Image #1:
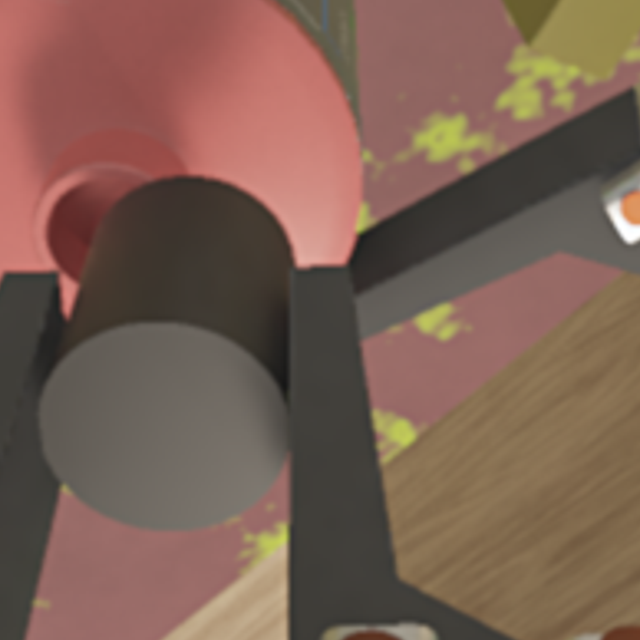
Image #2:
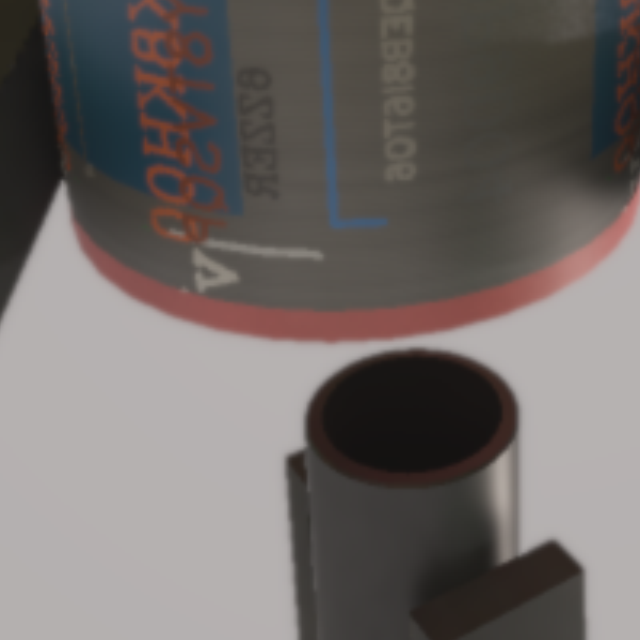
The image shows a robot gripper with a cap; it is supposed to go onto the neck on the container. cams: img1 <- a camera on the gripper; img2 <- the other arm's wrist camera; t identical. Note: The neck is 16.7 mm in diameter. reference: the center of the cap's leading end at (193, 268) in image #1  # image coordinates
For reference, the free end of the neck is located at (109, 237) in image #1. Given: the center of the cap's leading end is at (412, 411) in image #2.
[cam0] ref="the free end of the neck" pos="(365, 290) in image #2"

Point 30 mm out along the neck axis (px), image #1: (64, 391)
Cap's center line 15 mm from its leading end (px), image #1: (179, 345)
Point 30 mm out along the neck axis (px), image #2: (375, 527)
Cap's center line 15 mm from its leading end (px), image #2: (415, 533)
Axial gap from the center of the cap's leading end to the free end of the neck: 8 mm
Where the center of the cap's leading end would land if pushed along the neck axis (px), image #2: (410, 340)
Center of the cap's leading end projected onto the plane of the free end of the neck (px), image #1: (199, 232)
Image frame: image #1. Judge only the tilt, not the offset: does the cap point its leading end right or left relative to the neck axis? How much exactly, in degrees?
0°
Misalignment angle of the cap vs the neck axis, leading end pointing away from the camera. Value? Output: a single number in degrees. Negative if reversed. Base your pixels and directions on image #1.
0
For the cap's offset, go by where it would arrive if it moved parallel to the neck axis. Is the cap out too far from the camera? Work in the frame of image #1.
No
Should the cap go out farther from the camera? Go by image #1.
Yes
